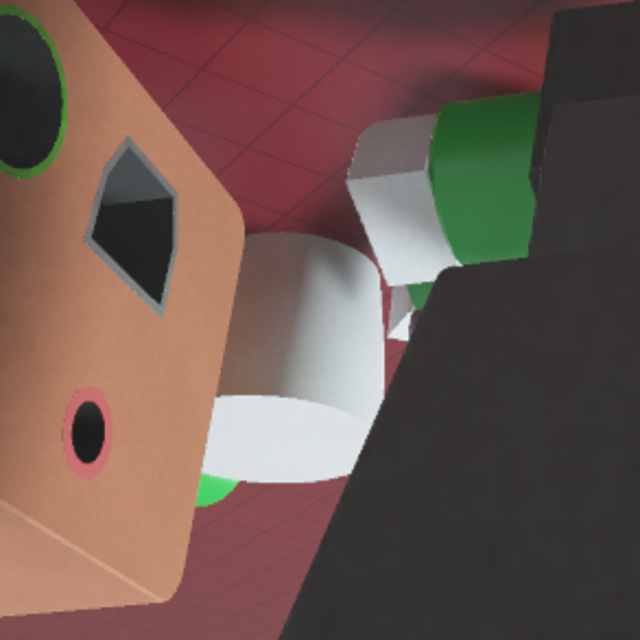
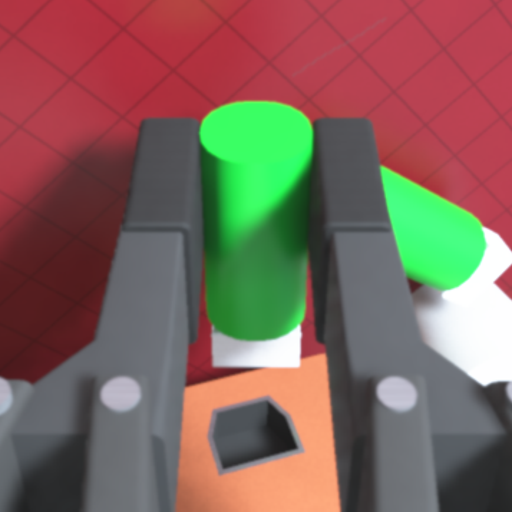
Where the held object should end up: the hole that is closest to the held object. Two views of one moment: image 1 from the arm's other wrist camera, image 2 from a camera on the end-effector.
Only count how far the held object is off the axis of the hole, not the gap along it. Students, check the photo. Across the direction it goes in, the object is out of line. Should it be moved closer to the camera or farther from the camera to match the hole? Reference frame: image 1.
Closer
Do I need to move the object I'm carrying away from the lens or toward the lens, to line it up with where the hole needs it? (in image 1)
I need to move it toward the lens.
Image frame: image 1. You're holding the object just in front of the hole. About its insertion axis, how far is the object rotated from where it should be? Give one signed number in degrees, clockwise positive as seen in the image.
+17°
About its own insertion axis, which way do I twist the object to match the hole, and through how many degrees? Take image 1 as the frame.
Counterclockwise, through 17 degrees.
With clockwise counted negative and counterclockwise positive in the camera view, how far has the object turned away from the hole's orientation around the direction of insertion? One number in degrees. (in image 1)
-17°
